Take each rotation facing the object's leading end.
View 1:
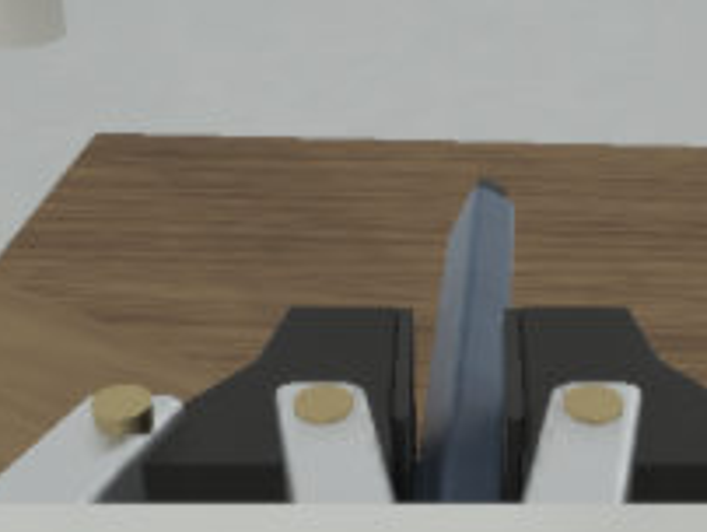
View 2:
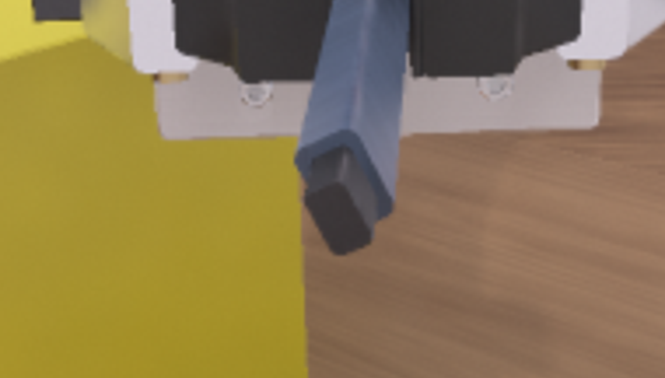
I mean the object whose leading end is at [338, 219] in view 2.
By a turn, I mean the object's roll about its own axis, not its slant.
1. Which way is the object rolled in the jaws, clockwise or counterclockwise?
counterclockwise
